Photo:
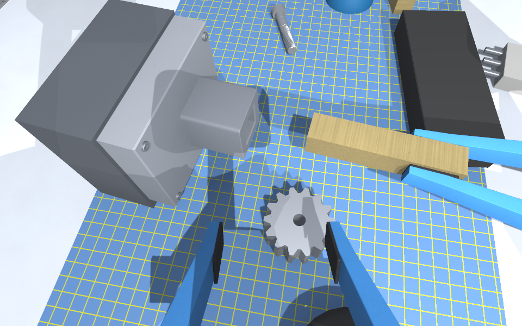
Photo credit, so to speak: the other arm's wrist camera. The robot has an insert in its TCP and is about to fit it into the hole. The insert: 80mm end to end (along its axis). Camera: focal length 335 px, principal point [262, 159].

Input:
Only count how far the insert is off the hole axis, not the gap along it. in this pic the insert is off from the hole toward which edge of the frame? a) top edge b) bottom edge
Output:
a

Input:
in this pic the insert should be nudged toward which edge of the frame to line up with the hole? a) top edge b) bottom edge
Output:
b
